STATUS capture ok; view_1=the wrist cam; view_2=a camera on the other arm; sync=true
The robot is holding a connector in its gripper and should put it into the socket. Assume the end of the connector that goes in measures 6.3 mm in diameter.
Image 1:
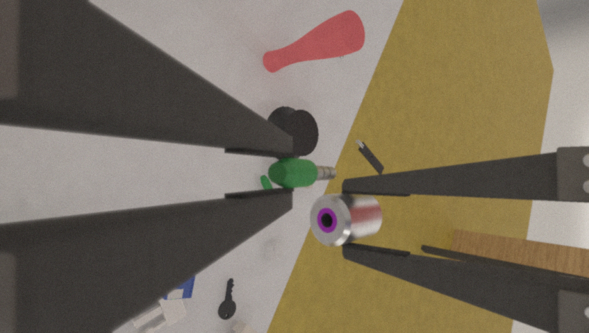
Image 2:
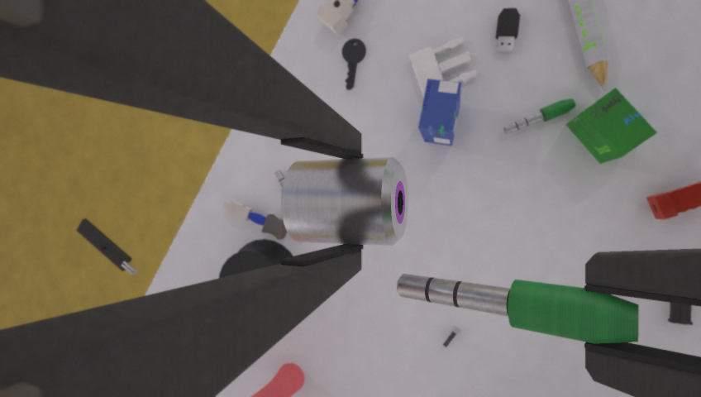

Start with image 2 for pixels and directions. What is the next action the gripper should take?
Tilt the connector's tail end 2° toward the top of the picture and 18° further from the camera, pivoting on its tip. Shift the connector 22.8 mm toward the top of the picture. Then push it straight in.
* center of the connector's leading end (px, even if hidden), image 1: (330, 173)
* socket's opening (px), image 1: (326, 220)
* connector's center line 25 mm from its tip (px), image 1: (310, 173)
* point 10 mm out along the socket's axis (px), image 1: (313, 222)
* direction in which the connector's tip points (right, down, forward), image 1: [0.42, 0.02, 0.91]
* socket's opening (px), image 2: (400, 202)
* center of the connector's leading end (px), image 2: (400, 284)
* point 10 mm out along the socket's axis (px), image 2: (436, 202)
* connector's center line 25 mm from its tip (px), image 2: (492, 299)
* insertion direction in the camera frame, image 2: [-0.94, 0.00, 0.34]
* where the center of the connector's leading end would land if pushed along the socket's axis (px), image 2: (397, 284)
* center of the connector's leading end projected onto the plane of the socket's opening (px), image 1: (331, 173)

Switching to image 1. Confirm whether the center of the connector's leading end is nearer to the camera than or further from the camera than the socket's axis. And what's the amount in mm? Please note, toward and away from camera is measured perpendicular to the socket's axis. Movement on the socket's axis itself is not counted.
5.7 mm nearer

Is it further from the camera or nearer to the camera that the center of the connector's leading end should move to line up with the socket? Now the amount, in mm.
5.7 mm further
